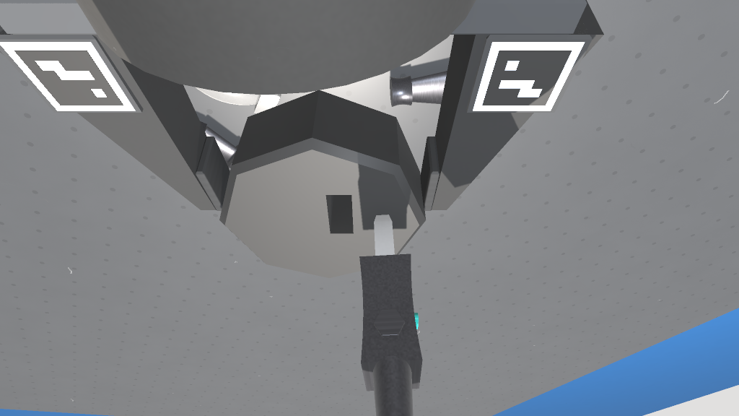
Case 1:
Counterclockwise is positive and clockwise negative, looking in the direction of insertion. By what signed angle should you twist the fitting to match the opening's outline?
-3.3°

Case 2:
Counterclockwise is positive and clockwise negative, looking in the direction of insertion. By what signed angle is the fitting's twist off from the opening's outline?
+3.3°

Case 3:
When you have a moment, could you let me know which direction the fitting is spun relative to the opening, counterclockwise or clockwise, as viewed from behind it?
Counterclockwise

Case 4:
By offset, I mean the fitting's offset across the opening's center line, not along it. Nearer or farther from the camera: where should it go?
nearer

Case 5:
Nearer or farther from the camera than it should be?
farther

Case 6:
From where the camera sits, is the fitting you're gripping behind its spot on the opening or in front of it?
Behind

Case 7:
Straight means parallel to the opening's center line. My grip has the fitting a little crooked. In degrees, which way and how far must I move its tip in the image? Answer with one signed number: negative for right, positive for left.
-1.6°

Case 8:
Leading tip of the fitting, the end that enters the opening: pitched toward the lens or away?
Toward the lens

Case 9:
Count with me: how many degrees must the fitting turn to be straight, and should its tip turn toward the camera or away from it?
1.9 degrees, away from the camera.

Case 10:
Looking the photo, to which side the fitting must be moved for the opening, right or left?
Left

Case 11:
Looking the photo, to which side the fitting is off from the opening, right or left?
Right

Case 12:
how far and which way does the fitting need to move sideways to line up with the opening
11 mm left
